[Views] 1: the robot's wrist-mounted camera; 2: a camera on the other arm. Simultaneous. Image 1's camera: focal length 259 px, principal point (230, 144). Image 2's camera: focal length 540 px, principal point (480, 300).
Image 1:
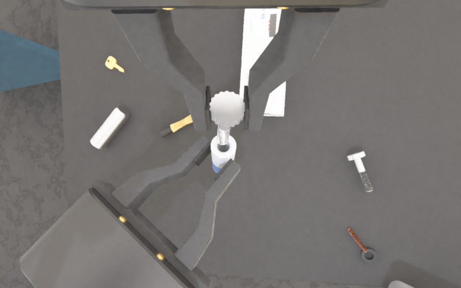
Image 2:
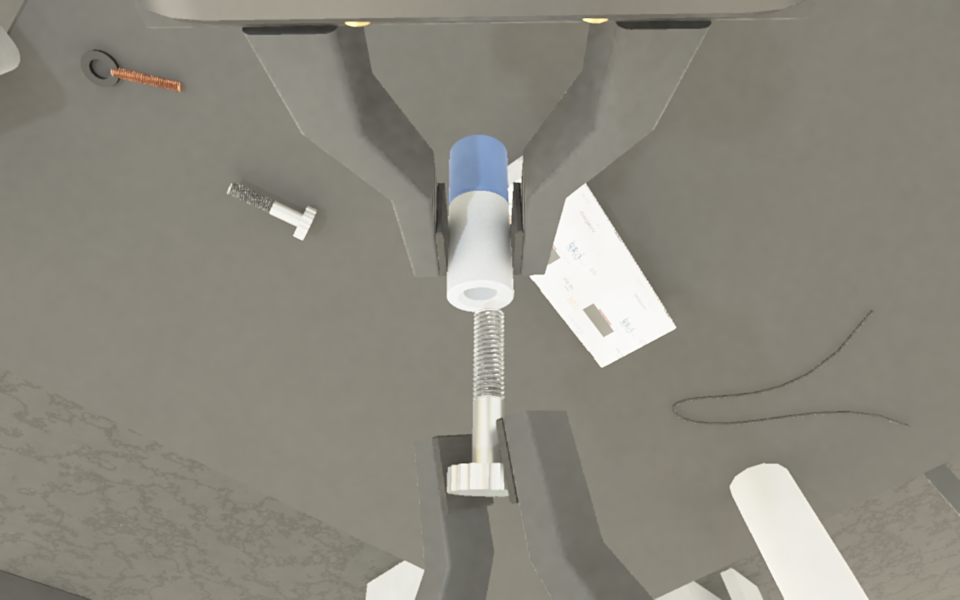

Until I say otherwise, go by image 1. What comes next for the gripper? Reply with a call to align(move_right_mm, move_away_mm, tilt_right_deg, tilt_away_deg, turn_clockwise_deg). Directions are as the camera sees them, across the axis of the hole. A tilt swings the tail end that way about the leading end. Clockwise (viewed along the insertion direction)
align(0.9, -2.5, -3, -1, 0)
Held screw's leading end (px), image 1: (222, 139)
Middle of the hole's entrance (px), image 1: (223, 145)
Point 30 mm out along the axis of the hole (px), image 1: (224, 127)
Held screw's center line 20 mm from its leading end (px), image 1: (224, 127)
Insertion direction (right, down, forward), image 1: [-0.04, 0.35, 0.94]
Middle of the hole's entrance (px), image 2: (480, 297)
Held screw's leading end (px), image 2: (489, 313)
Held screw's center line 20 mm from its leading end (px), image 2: (488, 386)
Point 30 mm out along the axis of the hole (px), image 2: (481, 407)
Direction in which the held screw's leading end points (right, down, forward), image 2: [0.01, -0.91, 0.42]
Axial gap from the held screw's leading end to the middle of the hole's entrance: 4.0 mm
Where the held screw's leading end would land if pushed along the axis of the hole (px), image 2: (488, 300)
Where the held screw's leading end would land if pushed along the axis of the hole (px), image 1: (222, 141)
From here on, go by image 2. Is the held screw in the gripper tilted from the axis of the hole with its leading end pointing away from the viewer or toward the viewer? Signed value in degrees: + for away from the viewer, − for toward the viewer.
-3
